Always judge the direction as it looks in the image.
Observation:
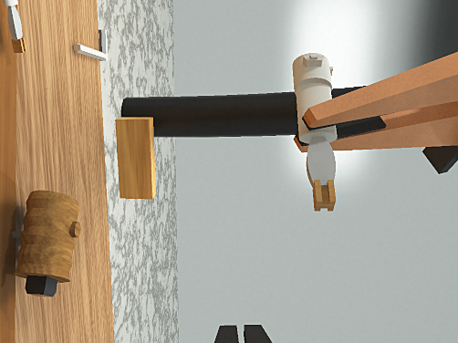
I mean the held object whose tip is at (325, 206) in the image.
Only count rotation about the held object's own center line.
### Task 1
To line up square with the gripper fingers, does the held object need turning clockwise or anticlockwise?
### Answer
Clockwise

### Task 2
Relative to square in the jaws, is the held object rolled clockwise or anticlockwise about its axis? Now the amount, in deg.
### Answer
Anticlockwise, 12°
